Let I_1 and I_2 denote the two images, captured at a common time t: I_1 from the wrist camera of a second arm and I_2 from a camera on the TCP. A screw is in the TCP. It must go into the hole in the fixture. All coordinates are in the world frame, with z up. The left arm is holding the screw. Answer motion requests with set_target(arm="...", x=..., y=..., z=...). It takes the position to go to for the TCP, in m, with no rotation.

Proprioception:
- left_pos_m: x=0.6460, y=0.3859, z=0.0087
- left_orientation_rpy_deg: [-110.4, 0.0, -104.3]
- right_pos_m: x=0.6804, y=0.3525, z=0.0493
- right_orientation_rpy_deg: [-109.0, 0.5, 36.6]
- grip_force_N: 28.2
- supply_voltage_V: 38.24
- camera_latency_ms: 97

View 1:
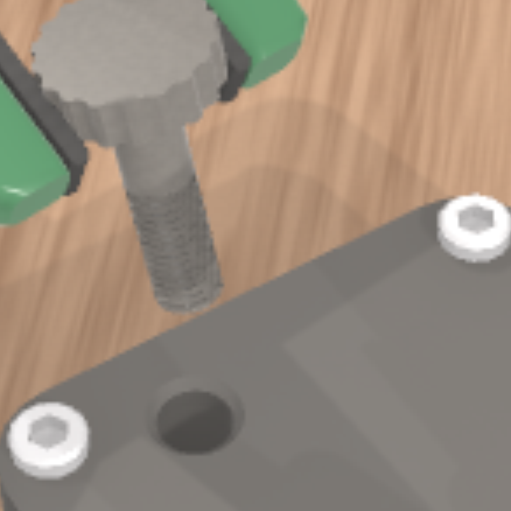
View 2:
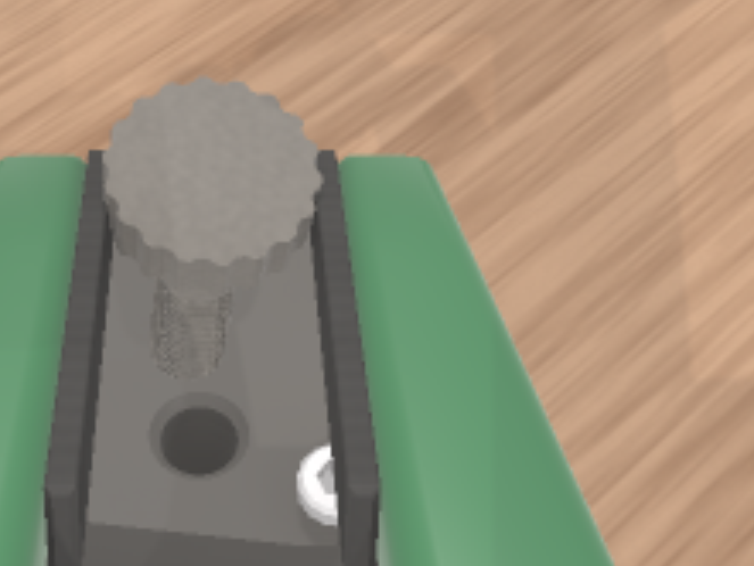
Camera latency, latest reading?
97 ms
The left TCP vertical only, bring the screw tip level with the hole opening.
set_target(arm="left", x=0.6460, y=0.3859, z=-0.0065)
